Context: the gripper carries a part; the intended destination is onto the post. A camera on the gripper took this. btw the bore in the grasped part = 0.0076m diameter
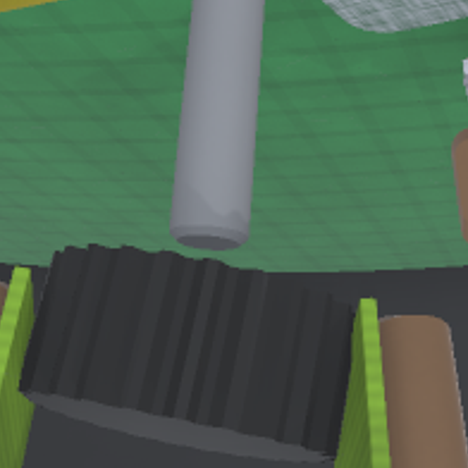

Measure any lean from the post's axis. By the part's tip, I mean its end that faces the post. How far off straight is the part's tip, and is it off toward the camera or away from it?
2°, away from the camera

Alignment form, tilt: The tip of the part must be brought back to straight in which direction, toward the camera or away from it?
The tip must be brought back 2° toward the camera.

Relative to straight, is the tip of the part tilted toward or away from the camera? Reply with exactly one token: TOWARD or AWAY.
AWAY

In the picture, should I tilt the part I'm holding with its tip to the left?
Yes

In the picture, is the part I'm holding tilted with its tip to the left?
No

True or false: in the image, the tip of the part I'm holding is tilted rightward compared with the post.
True

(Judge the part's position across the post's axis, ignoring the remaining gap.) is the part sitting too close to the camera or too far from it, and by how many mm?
too far from the camera, 1.7 mm
